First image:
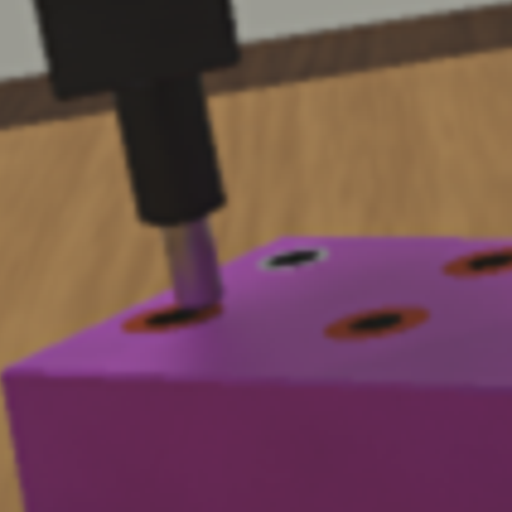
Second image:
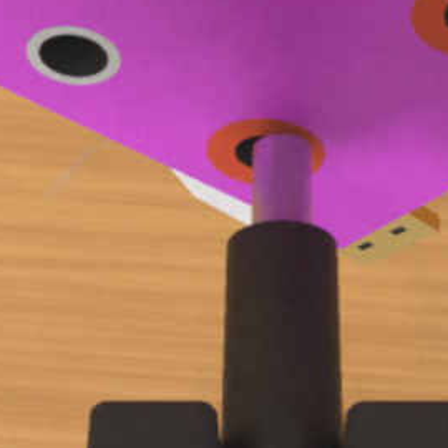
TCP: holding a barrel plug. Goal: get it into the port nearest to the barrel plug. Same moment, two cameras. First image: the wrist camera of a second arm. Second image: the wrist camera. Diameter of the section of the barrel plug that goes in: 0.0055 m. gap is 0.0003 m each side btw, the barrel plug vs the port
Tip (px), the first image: [201, 305]
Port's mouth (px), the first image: [171, 317]
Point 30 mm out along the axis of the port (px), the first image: [126, 53]
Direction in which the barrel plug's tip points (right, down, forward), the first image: [0.16, 0.97, 0.18]
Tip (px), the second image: [282, 142]
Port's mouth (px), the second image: [265, 152]
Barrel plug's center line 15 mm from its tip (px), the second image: [282, 288]
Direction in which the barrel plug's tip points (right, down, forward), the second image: [0.00, -0.78, 0.62]
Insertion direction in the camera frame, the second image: [0.04, -0.76, 0.64]
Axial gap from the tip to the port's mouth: 1.1 mm
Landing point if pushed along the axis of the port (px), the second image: [282, 132]
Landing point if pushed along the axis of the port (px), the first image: [203, 315]
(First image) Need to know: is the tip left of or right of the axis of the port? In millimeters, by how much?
3.4 mm right
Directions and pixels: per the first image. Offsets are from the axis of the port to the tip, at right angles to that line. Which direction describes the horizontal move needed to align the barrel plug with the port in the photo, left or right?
Left
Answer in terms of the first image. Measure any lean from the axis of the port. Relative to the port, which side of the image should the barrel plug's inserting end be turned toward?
Left
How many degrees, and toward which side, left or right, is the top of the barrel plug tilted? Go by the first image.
2 degrees, left
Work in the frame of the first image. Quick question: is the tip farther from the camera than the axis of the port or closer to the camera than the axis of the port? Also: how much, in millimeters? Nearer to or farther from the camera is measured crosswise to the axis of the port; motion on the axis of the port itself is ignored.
1.8 mm closer
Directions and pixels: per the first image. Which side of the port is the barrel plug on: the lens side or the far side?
the lens side
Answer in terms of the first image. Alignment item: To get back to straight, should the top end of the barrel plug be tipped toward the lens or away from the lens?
The top end should be tipped 2° away from the lens.
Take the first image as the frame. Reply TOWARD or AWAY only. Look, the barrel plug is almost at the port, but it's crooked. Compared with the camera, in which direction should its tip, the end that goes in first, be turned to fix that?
TOWARD
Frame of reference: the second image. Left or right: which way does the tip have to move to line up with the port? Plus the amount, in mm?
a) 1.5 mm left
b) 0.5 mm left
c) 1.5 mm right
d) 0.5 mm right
a
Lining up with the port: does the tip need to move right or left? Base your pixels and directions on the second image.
Left
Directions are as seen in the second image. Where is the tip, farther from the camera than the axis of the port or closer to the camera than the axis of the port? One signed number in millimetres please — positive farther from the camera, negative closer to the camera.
-3.5
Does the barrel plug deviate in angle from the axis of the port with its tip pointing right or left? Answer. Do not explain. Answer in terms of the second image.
Left
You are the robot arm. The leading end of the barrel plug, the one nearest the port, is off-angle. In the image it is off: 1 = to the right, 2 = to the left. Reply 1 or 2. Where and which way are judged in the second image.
2
